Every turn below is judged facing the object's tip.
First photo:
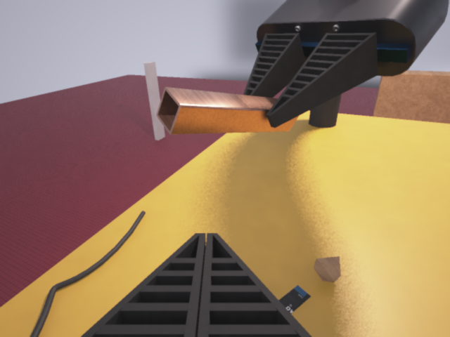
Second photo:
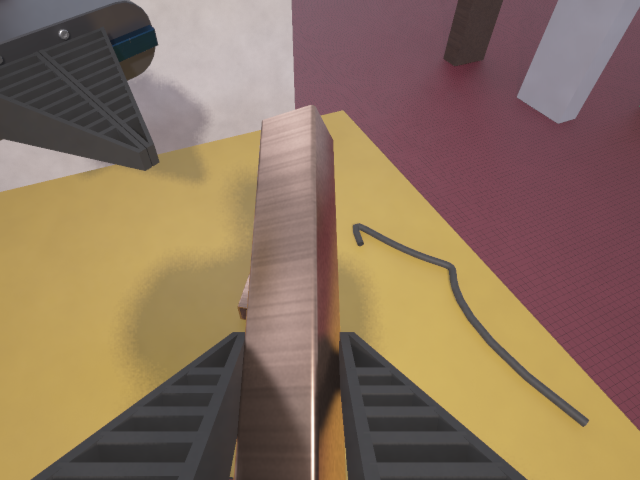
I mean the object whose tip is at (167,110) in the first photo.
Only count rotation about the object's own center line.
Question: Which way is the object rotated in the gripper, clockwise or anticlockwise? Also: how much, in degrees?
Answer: 22° clockwise

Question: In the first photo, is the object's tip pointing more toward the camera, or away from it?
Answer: Toward

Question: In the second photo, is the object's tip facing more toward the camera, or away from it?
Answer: Away

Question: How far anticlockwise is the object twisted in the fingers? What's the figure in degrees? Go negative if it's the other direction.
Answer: -22
